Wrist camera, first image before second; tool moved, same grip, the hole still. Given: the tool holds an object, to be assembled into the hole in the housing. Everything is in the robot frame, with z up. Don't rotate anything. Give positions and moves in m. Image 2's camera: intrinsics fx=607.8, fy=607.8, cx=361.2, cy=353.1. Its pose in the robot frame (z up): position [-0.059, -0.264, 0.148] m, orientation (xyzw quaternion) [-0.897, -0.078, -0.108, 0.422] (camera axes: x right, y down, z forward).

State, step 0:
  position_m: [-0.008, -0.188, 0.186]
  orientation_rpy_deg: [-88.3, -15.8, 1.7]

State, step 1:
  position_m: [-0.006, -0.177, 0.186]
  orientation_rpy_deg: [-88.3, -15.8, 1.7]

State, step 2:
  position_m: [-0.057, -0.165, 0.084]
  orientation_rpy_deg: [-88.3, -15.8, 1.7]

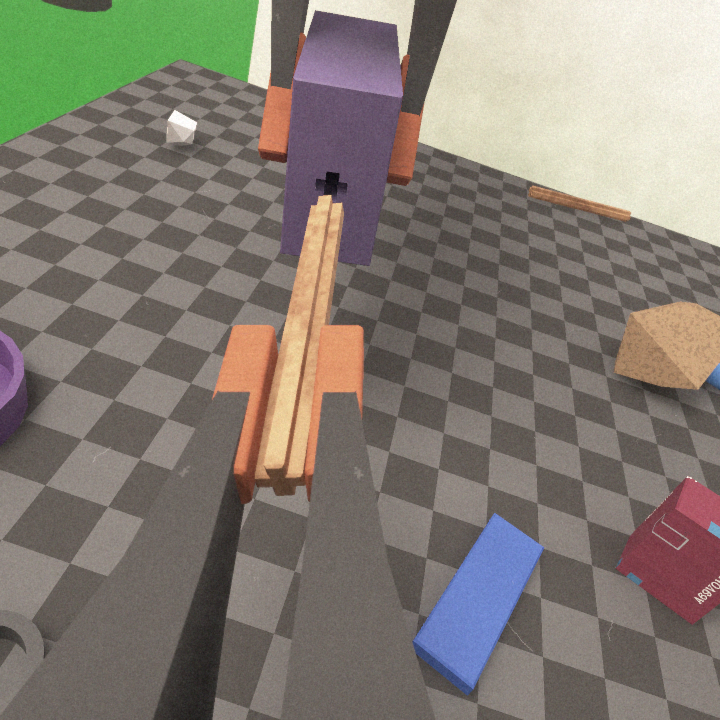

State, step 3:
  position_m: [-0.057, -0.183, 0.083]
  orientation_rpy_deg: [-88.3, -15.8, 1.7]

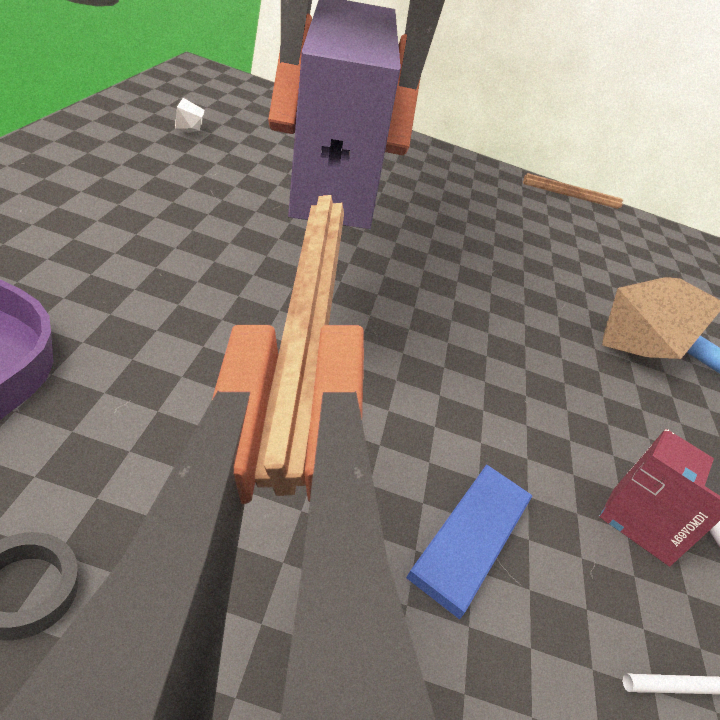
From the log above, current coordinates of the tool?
[-0.057, -0.183, 0.083]

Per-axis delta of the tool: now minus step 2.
[0.000, -0.018, -0.001]
